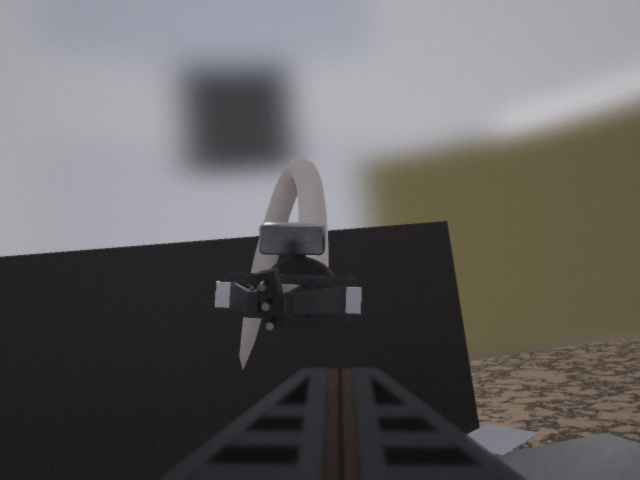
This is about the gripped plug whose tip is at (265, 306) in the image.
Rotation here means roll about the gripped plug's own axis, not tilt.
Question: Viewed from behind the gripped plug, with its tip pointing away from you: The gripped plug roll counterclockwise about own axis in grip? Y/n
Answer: No
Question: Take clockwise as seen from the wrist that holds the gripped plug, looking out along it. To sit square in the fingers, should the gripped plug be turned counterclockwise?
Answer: Yes
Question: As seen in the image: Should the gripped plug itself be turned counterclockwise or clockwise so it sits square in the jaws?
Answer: Clockwise
